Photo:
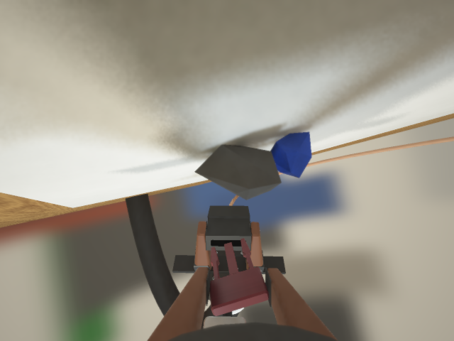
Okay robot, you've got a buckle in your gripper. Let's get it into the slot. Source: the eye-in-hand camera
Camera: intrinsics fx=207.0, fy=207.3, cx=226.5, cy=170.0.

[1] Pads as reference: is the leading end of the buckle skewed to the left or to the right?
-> Left
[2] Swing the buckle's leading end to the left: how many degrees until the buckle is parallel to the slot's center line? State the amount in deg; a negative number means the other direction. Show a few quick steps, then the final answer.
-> Leading end at (228, 245)
30 mm back along its center line: (235, 277)
If it were straight, that would be at (227, 273)
The difference has a component of 7.6 px to the right
At about 1.56 px/mm, that's 7.6 / 1.56 = 4.9 mm
Its rear end leans asin(4.9 / 30) = 9° that way, so its leading end points to the left
=> -9
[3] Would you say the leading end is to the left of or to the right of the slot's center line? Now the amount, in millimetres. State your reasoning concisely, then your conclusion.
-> Leading end at (228, 245), slot at (228, 243)
Gap along the axis ≈ 16.7 mm
Pushed straight in, it lands at (228, 233)
Its miss has a component of 0.0 px to the right
Scale that way ≈ 1.16 px/mm
Offset = 0.0 / 1.16 = 0.0 mm
=> 0.0 mm
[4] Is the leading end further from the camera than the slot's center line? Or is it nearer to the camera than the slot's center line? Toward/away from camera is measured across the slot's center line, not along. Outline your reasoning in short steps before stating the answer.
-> Leading end at (228, 245), slot at (228, 243)
Gap along the axis ≈ 16.7 mm
Pushed straight in, it lands at (228, 233)
Its miss has a component of 9.9 px nearer to the camera
Scale that way ≈ 1.02 px/mm
Offset = 9.9 / 1.02 = 9.7 mm
=> Nearer
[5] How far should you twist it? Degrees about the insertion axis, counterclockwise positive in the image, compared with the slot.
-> -14
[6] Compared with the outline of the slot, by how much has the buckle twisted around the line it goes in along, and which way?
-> Anticlockwise, 14°.
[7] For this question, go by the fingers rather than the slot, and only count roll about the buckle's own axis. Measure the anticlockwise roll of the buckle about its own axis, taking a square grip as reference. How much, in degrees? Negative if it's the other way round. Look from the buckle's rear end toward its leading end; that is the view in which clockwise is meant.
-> +13
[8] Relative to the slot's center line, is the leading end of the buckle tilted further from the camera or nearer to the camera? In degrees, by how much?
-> Nearer, 6°
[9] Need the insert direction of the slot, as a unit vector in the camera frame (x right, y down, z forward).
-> [0.02, -0.26, 0.97]
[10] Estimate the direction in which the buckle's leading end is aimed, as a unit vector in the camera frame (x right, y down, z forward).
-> [-0.14, -0.36, 0.92]
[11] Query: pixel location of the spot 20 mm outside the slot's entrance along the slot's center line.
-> (228, 258)
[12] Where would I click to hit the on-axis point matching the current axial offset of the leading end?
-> (228, 255)
